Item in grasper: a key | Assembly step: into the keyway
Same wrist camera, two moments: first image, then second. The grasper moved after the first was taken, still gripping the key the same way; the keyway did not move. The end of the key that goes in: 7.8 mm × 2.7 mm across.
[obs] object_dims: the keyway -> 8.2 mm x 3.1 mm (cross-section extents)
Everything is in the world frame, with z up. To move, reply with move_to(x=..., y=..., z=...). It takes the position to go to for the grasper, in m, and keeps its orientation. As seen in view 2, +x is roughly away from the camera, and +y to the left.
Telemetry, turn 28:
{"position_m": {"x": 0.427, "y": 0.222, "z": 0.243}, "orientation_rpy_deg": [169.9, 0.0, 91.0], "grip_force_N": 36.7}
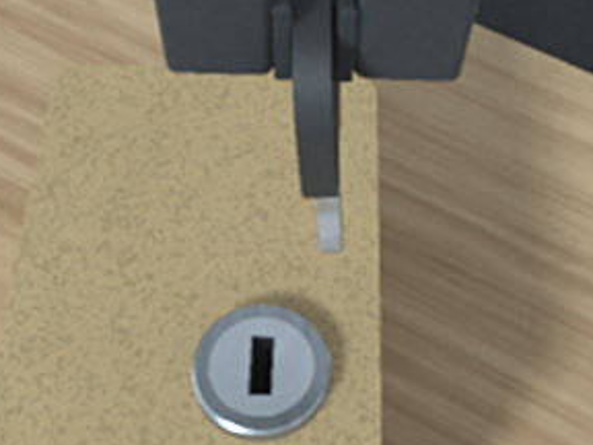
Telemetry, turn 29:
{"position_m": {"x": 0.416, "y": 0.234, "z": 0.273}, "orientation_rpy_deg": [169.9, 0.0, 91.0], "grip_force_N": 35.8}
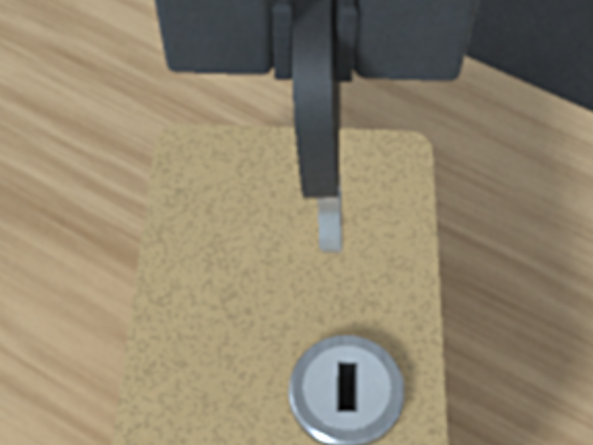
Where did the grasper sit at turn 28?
{"x": 0.427, "y": 0.222, "z": 0.243}
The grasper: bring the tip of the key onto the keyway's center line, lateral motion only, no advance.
move_to(x=0.414, y=0.230, z=0.273)
